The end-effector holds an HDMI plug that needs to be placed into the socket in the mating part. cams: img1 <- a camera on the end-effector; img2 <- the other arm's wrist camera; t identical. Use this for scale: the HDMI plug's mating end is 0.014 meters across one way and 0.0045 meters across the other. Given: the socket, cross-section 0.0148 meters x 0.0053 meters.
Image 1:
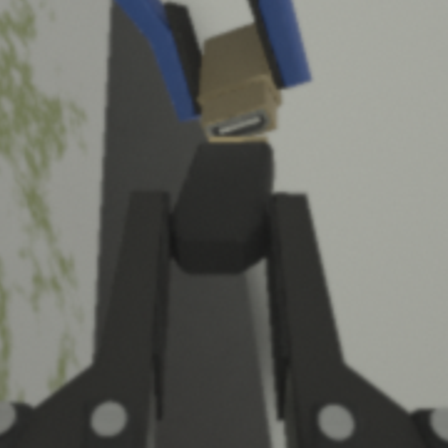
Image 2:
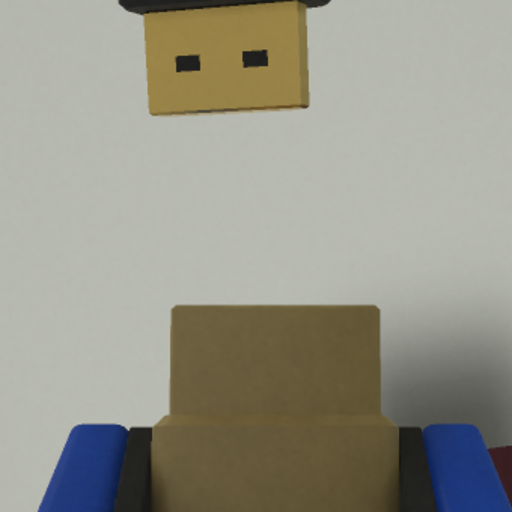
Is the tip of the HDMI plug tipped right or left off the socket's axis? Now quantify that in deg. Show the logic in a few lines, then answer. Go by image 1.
Tip at x=239, y=145
30 mm back along its center line: x=224, y=206
If it were straight, that would be at x=237, y=245
The difference has a component of 14.1 px left
At about 4.91 px/mm, that's 14.1 / 4.91 = 2.9 mm
Its rear end leans asin(2.9 / 30) = 6° that way, so its tip points right
=> right, 6°

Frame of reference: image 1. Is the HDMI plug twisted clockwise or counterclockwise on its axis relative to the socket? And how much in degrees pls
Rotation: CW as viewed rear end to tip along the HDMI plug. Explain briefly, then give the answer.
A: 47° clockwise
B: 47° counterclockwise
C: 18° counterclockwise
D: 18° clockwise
Across its tip, its midline runs from x=210, y=145 to x=268, y=144
Matched to the socket, that would run from x=213, y=153 to x=266, y=136
So it's rolled about 18° clockwise
=> D

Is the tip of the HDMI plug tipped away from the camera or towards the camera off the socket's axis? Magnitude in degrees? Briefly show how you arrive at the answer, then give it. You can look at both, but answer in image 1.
If it were straight, the HDMI plug would be seen about 42° from end-on
It's seen about 25° from end-on
Its rear end leans 42 - 25 = 17° towards the camera, so its tip points away from the camera
=> away, 17°

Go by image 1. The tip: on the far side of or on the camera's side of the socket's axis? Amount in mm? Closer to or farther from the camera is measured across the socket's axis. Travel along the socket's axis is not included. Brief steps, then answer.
Image 1: tip at x=239, y=145, socket at x=239, y=127
Image 2: tip at x=232, y=112, socket at x=275, y=314
Let g be the gap along the axis, d the offset away from image 1's camera, and s the offset to the right in image 1
s ≈ 0.2 mm
In image 1 it looks 4.1 mm out along the axis: 0.65 g + 0.76 d = 4.1
In image 2 it looks 17.8 mm out along the axis: 0.98 g - 0.18 d - 0.08 s = 17.8
Solving: g = 16.6 mm, d = -8.8 mm
=> camera's side, 8.8 mm

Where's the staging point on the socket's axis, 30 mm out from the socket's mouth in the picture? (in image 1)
x=237, y=214

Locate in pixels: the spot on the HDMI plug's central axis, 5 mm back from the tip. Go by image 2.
x=229, y=54

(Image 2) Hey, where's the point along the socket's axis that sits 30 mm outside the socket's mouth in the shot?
x=275, y=11

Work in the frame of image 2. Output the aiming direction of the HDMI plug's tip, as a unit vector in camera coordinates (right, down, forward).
[0.04, 0.99, 0.16]

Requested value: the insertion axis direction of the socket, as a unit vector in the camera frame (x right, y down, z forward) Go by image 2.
[0.00, 0.99, -0.16]

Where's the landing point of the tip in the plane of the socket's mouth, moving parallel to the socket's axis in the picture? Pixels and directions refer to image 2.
x=231, y=295

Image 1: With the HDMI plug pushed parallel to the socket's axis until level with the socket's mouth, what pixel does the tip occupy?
x=240, y=101

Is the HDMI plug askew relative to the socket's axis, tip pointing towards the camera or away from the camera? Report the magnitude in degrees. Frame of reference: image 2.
away, 19°

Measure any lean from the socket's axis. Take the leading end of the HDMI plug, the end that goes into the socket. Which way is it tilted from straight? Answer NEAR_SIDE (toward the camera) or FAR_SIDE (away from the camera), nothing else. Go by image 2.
FAR_SIDE

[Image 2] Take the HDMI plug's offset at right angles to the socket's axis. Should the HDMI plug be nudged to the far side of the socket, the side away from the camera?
Yes

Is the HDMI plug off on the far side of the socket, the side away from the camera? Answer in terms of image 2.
No
